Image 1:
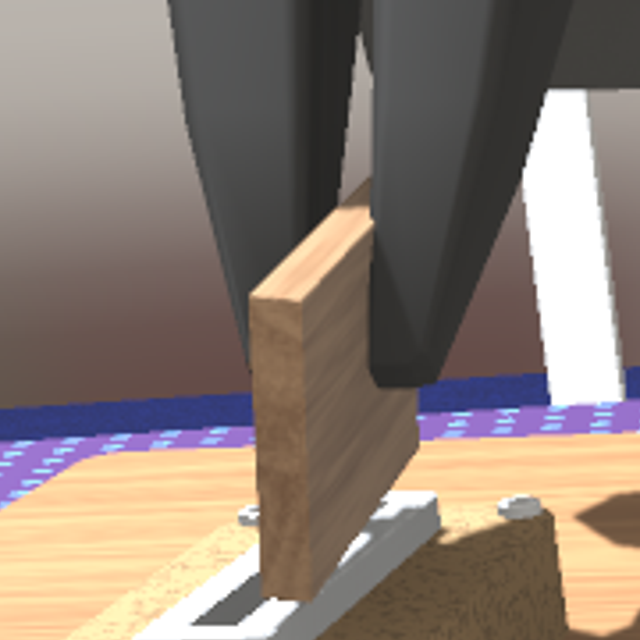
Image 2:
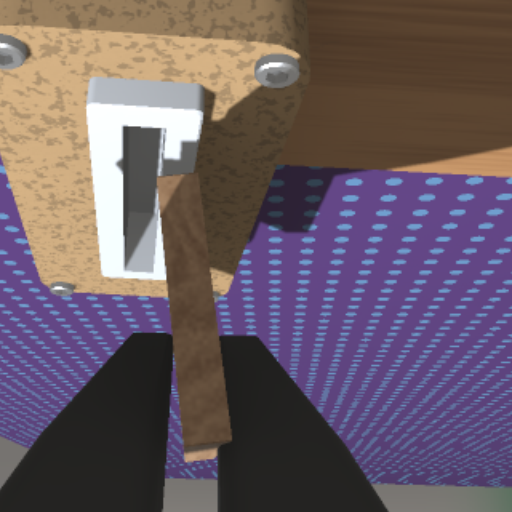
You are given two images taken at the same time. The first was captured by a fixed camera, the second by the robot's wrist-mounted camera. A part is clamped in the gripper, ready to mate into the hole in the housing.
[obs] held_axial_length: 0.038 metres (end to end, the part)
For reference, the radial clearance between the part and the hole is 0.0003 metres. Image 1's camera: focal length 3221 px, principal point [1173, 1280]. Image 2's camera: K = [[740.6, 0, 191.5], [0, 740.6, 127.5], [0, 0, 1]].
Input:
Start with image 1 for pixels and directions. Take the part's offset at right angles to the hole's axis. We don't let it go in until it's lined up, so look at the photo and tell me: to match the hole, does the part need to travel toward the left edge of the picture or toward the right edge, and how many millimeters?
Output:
Toward the left edge, 7.3 mm
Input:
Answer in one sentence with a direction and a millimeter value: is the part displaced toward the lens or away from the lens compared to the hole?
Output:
It is displaced 2.4 mm toward the lens.
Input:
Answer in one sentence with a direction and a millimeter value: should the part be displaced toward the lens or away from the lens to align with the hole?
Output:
It should be displaced 2.4 mm away from the lens.
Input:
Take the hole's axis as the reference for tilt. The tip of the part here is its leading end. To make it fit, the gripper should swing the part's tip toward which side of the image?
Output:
Right
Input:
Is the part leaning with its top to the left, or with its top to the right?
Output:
Top to the right
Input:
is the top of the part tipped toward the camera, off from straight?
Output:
yes
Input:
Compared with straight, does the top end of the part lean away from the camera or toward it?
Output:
toward
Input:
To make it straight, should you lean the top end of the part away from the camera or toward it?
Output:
away
